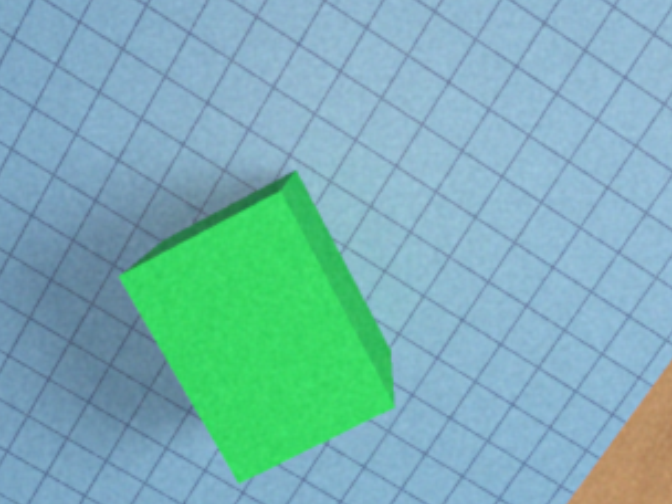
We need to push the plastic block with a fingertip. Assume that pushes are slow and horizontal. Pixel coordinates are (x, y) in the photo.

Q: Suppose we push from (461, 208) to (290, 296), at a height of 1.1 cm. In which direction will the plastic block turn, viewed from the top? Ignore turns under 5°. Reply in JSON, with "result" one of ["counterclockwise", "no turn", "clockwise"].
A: {"result": "no turn"}
